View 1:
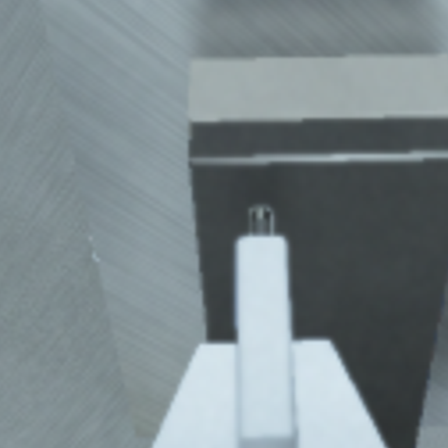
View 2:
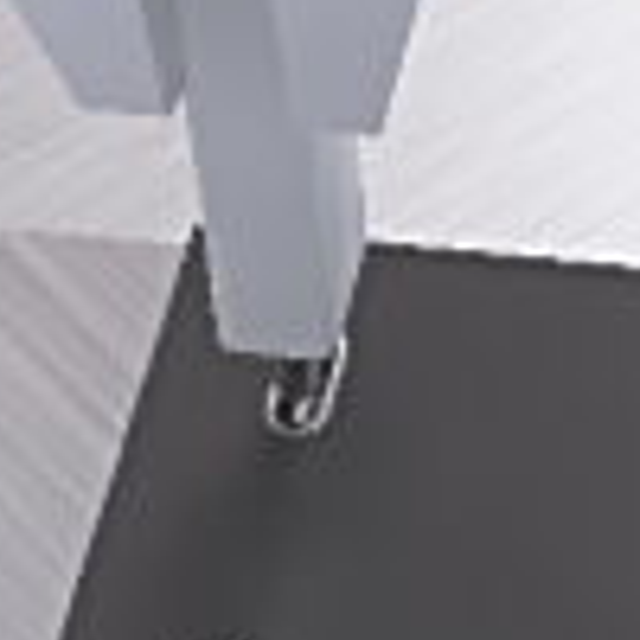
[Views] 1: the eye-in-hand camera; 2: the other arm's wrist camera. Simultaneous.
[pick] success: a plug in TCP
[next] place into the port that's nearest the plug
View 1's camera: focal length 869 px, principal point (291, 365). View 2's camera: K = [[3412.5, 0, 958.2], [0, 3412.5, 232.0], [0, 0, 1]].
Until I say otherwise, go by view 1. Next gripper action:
It's lined up and straight, so push it straight in.
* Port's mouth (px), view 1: (260, 228)
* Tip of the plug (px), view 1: (261, 236)
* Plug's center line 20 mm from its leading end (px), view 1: (263, 321)
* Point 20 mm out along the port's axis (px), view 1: (263, 312)
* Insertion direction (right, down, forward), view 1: [-0.04, -0.75, 0.66]
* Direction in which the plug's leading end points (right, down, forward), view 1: [-0.04, -0.75, 0.66]
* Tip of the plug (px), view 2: (304, 360)
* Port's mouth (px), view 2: (306, 379)
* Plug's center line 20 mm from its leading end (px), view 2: (278, 152)
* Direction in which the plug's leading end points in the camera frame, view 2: [-0.05, 0.69, 0.72]
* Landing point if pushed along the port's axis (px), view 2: (306, 379)
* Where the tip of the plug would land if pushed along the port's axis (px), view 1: (260, 228)
